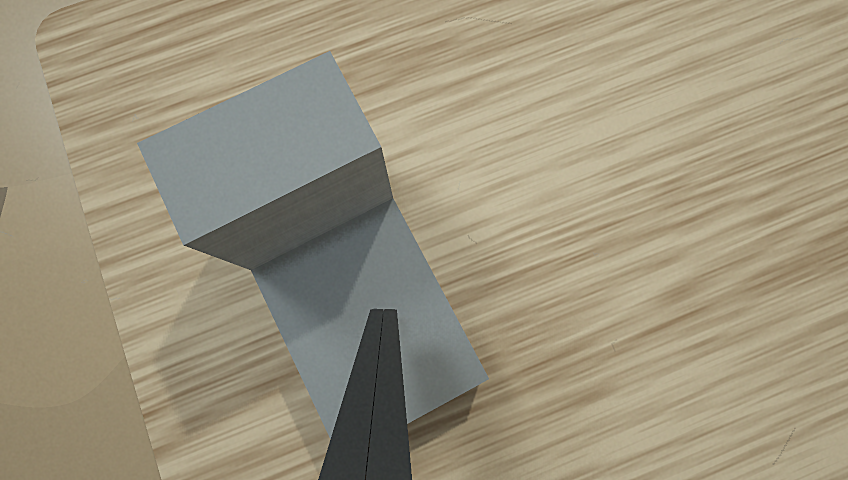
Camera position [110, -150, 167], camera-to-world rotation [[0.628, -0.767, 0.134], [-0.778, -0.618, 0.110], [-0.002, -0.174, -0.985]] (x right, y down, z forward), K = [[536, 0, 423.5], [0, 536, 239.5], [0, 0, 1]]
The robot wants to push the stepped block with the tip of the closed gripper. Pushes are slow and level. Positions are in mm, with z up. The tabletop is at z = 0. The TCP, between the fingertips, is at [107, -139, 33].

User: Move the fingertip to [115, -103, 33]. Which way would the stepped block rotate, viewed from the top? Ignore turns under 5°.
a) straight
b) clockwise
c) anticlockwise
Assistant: a

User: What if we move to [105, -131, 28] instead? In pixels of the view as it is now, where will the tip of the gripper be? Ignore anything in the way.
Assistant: [357, 303]

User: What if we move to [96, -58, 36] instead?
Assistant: [112, 148]

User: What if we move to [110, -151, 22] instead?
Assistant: [427, 337]

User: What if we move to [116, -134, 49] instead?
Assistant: [387, 267]
